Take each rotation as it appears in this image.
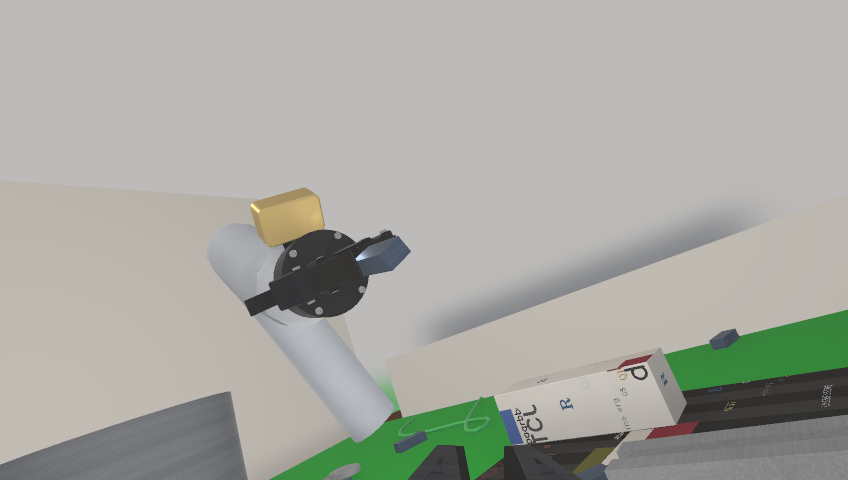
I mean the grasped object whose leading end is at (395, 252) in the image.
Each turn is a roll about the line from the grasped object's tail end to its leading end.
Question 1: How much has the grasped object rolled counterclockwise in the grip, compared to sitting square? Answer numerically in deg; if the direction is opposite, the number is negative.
19
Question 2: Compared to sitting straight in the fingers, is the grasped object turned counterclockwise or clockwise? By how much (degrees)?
19° counterclockwise
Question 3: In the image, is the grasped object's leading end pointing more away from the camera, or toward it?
toward
